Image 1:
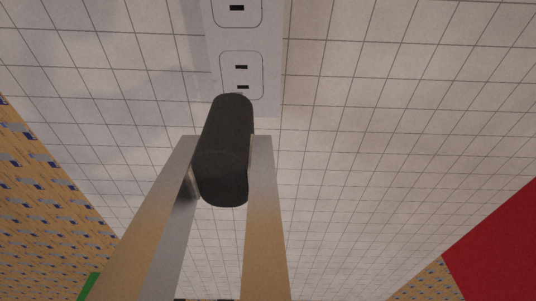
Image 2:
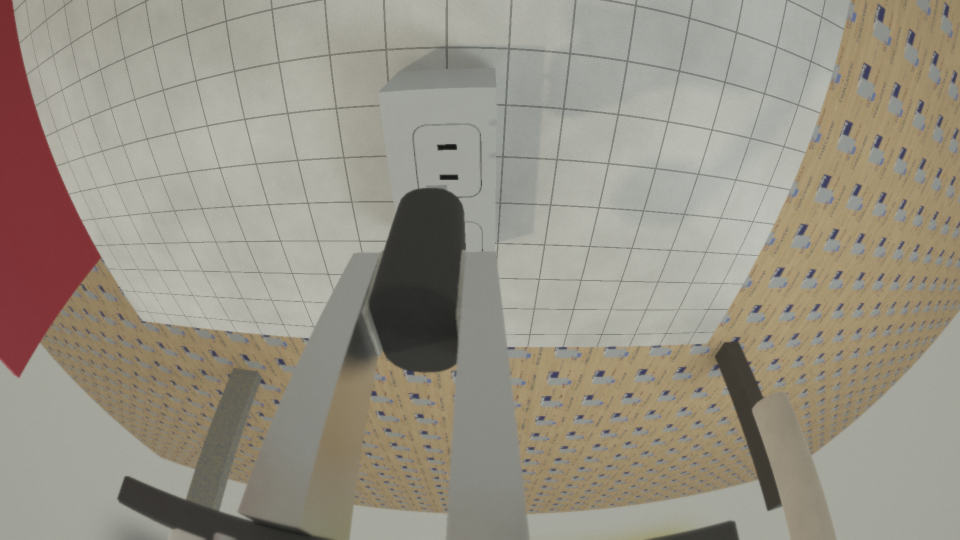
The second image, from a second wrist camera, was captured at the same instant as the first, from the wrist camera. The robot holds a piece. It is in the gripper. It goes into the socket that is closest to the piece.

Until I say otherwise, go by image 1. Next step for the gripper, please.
It's lined up and straight, so slide it straight in.

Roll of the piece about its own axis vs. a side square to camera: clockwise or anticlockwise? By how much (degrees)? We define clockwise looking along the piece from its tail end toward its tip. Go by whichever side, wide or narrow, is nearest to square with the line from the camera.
15° anticlockwise
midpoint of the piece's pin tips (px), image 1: [237, 104]
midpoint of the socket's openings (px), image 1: [242, 77]
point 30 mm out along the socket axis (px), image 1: [237, 103]
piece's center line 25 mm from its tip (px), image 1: [231, 135]
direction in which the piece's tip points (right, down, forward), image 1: [0.01, -0.67, 0.74]
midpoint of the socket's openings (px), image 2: [447, 162]
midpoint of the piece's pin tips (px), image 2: [438, 204]
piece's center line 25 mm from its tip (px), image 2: [429, 255]
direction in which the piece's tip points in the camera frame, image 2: [-0.01, -0.68, 0.74]
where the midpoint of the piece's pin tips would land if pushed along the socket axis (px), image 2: [447, 162]
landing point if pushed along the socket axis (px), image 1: [242, 77]
